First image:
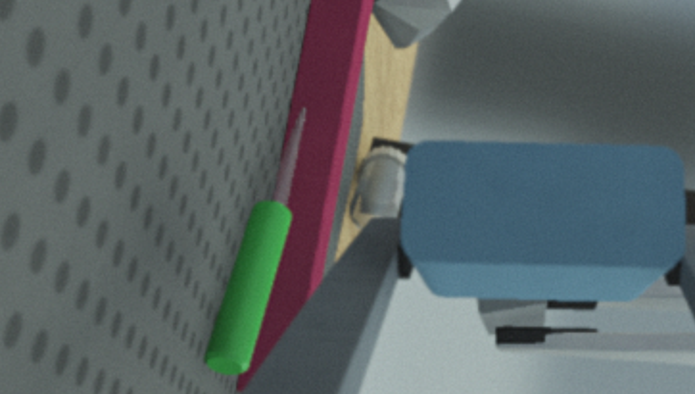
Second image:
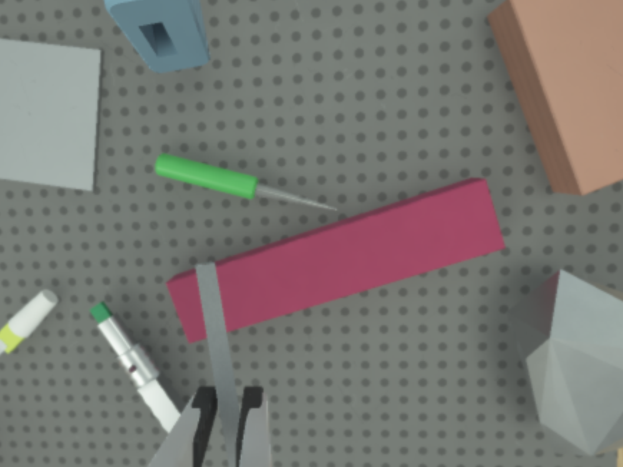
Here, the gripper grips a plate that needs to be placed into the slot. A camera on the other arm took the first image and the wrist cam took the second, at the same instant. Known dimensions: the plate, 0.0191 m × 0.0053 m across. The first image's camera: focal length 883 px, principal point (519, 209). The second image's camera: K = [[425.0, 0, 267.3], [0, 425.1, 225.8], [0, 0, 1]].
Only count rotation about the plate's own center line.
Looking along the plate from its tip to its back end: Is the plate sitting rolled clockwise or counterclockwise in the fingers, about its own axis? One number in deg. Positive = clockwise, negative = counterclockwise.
-10.0
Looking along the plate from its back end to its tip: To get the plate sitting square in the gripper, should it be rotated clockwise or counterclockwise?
Counterclockwise
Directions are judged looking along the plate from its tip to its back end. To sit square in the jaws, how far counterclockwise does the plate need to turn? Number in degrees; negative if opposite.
-10.0
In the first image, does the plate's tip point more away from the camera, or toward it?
Toward
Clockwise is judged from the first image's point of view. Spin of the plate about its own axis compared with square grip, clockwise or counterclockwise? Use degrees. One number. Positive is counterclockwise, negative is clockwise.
+10.0
